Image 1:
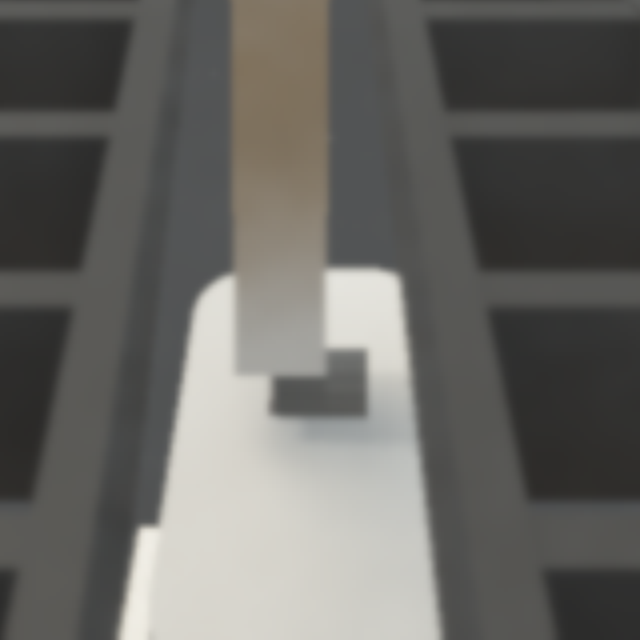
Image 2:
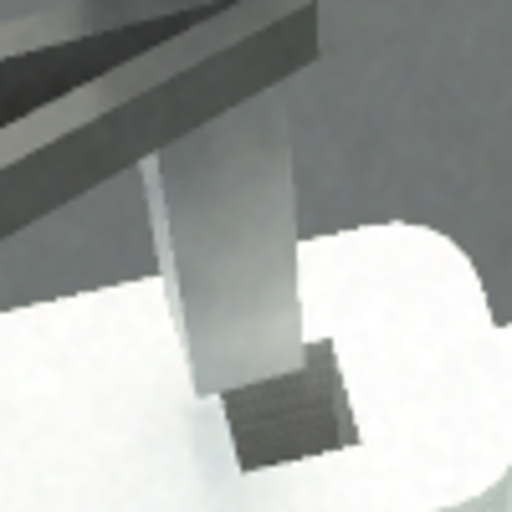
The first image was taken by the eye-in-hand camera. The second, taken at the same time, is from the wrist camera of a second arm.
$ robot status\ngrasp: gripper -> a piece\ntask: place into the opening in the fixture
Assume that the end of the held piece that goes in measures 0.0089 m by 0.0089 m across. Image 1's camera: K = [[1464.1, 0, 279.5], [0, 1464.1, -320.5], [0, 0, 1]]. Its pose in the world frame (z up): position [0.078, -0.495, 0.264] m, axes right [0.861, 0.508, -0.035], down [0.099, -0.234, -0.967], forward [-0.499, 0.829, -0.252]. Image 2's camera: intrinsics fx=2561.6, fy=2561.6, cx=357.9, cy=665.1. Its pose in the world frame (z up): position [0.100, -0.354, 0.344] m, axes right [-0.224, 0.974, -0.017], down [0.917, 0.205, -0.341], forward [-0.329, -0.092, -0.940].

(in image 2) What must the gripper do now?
Twist the piece 3° clockwise, as seen from its rear end. Move the piece 3.5 mm right and 3.2 mm closer to the camera. Then guide it straight in.
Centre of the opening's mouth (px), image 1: (319, 381)
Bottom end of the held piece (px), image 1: (279, 344)
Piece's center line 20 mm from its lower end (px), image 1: (279, 169)
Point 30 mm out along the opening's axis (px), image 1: (310, 124)
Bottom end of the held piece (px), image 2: (235, 334)
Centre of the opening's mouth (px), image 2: (287, 404)
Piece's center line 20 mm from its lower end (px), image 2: (220, 215)
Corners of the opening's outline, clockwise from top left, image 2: (212, 364), (332, 336), (362, 444), (241, 474)
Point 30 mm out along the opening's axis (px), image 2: (268, 219)
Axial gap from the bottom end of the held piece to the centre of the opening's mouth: 6.9 mm
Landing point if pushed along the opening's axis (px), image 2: (240, 373)
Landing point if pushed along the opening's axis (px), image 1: (282, 402)
